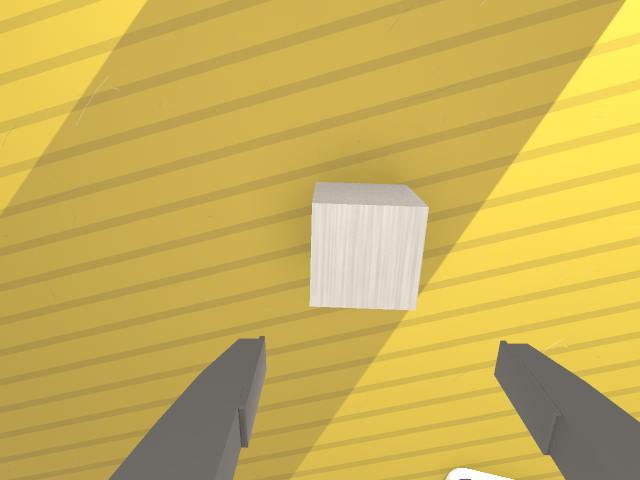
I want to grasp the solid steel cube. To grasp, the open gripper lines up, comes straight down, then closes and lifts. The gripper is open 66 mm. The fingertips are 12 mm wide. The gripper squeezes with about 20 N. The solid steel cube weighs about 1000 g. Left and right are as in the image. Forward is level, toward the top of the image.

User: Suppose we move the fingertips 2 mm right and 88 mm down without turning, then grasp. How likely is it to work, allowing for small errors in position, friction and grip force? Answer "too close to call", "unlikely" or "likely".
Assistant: likely

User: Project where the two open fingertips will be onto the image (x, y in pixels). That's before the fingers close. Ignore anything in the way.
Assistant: (297, 247) and (428, 248)
